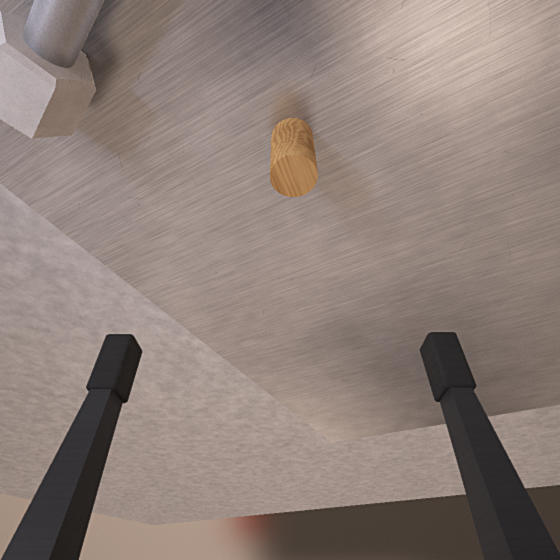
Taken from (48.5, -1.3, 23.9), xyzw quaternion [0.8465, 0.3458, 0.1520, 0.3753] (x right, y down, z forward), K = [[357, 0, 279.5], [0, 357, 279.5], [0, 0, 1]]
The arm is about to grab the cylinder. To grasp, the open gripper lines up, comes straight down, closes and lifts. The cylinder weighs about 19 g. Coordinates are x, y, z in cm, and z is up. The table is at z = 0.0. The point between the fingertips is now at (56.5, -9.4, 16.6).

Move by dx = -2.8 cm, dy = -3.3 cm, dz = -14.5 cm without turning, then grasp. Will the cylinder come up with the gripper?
No.
